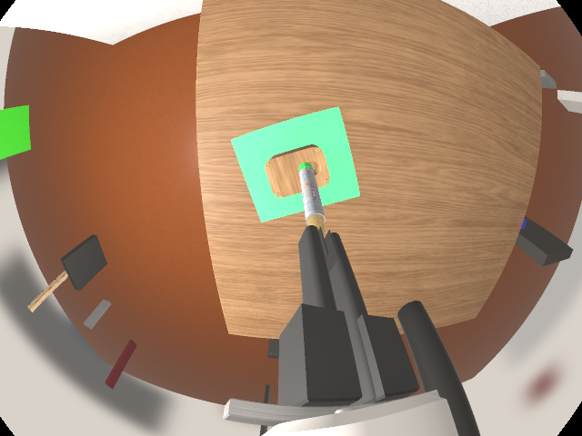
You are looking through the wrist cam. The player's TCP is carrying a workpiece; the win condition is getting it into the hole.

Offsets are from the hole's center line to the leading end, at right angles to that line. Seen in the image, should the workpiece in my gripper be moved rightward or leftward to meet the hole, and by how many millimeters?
Rightward, 10 mm
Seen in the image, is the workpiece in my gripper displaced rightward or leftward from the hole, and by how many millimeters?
Leftward, 10 mm
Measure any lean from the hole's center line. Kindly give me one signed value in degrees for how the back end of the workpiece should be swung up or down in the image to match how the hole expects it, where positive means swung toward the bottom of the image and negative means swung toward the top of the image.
-17.2°
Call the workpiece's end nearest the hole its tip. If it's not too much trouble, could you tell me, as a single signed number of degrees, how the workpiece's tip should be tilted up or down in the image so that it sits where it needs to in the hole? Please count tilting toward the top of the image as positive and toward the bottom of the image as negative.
-17.2°
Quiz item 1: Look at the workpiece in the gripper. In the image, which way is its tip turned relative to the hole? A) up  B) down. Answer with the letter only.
A
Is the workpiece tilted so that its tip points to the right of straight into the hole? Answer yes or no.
no
